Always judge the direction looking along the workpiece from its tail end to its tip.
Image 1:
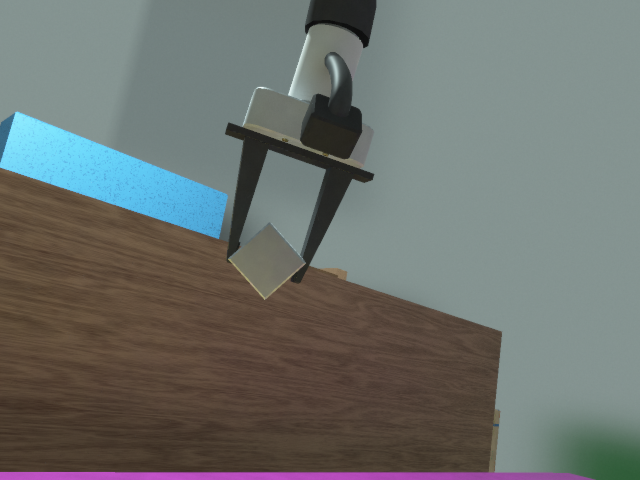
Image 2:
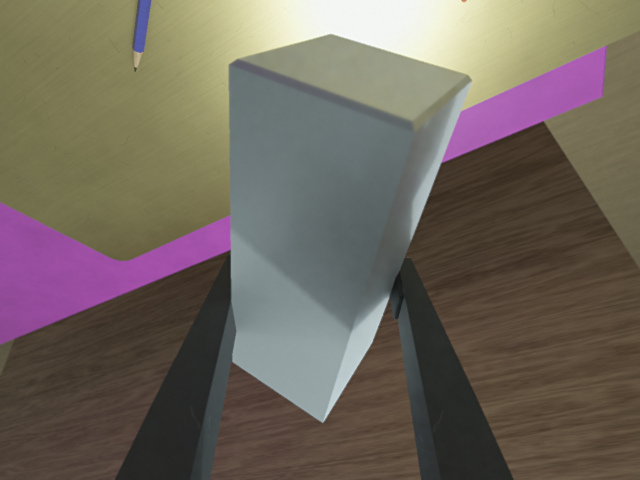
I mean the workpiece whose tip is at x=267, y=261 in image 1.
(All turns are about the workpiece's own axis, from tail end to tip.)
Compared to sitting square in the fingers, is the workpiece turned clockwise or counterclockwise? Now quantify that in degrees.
31° counterclockwise
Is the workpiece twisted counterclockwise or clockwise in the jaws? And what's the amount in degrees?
31° counterclockwise
